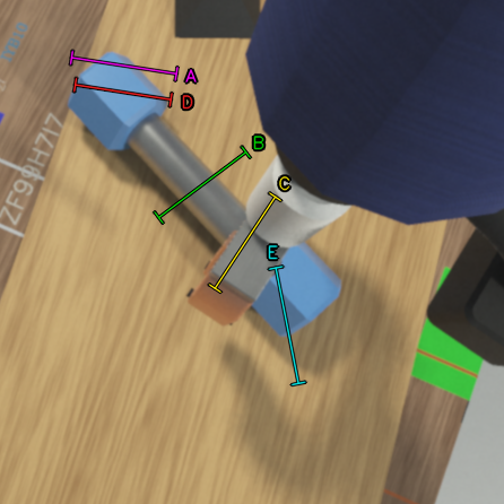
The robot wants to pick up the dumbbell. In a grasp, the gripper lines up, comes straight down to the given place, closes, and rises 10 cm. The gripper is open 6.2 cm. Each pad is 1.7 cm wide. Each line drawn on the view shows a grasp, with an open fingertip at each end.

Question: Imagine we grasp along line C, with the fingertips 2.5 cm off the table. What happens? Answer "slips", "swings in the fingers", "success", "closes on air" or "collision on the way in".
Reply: slips
